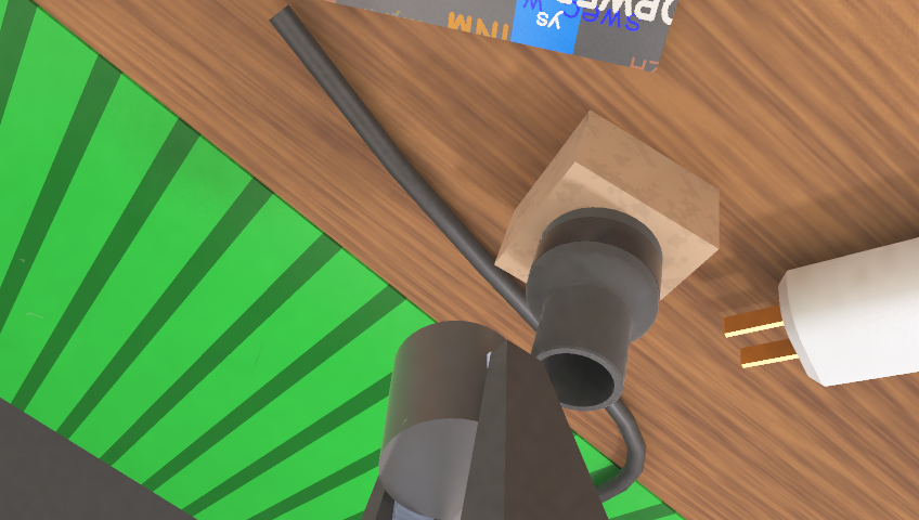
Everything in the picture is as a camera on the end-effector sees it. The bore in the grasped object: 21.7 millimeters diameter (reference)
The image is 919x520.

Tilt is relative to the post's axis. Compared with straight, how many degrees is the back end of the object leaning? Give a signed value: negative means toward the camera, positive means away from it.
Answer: -11°
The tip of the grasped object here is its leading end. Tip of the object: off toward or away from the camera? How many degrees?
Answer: Away, 11°
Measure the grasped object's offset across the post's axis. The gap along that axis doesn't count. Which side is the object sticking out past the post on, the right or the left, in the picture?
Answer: left
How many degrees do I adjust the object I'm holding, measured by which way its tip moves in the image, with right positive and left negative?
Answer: 13°
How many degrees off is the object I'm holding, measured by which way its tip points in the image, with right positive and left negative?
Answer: -13°
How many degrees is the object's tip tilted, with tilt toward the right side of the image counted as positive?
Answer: -13°
